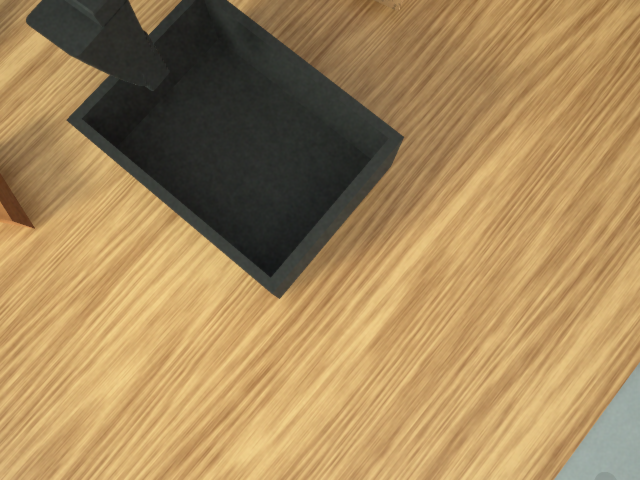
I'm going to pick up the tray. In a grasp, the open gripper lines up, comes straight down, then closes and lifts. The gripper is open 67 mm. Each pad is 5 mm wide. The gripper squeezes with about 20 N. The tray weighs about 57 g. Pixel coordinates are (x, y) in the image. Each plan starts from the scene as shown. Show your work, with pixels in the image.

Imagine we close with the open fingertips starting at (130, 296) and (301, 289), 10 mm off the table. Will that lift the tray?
Way in: clear.
The fingers overlap it by 24 mm from their tips.
They meet a corner or a slope.
That's too steep for friction to hold.
Answer: No

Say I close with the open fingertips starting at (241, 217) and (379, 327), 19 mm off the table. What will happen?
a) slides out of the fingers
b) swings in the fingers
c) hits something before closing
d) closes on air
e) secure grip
Way in: clear.
The fingers overlap it by 15 mm from their tips.
Width at the pads: 3 mm
Once gripped, the pads press on it head-on.
Weight: about 57 g
Center of mass: (243, 149), 53 mm horizontally from the middle of where it's gripped
The pads can hold that.
Answer: e

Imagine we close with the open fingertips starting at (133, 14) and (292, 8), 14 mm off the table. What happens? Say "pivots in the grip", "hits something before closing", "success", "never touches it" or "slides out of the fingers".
Way in: clear.
The fingers overlap it by 19 mm from their tips.
They meet a corner or a slope.
That's too steep for friction to hold.
Answer: slides out of the fingers

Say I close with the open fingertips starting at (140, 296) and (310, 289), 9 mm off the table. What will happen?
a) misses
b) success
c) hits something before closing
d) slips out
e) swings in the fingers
Way in: clear.
The fingers overlap it by 25 mm from their tips.
They meet a corner or a slope.
That's too steep for friction to hold.
Answer: d

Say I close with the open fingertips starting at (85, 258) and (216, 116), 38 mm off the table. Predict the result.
Way in: clear.
Between the pads: nothing. They close 4 mm short of it.
Answer: The fingers miss it, and close on air.
